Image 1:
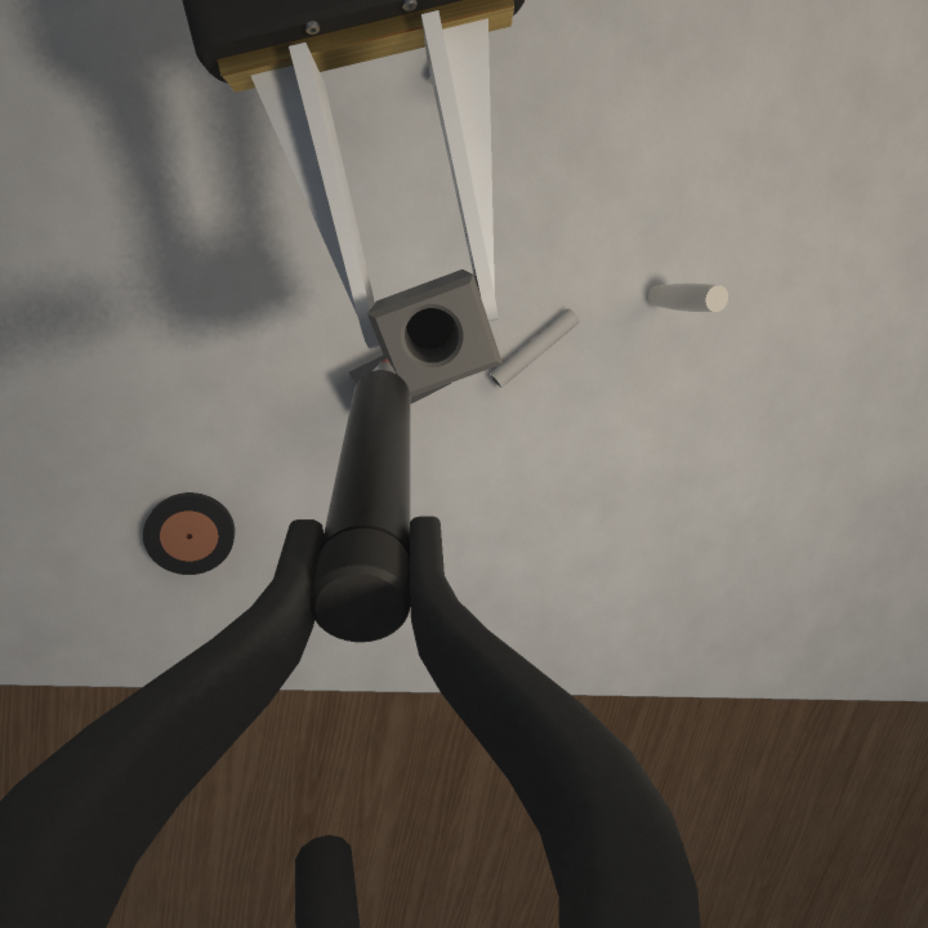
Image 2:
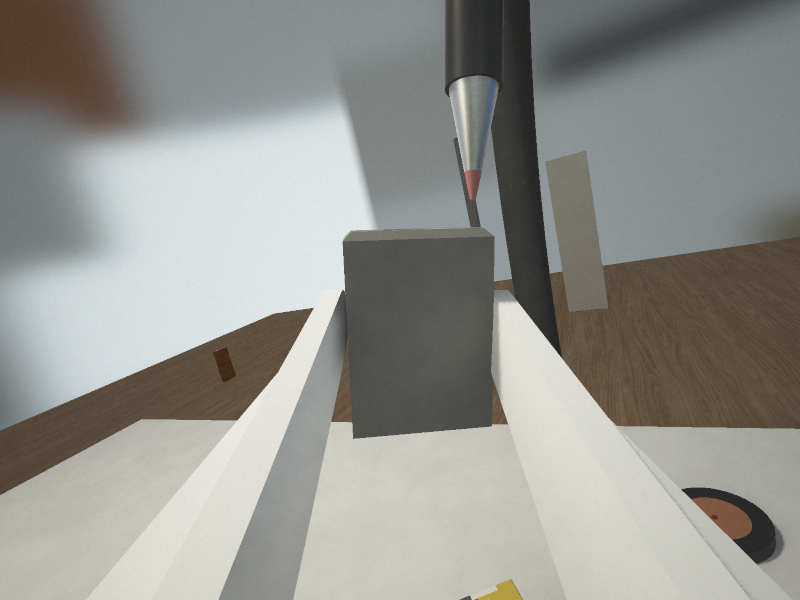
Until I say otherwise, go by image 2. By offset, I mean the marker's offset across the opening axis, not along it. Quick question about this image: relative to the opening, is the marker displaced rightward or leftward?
It's displaced rightward.
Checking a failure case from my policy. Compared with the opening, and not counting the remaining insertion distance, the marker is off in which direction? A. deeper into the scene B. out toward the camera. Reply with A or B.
A
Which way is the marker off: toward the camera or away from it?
Away from the camera, 5 mm.
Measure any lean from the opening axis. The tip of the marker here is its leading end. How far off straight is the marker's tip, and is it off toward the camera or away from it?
9°, toward the camera
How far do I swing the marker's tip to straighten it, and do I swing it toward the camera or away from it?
9°, away from the camera
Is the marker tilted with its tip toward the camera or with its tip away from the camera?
It's tilted 9° with its tip toward the camera.
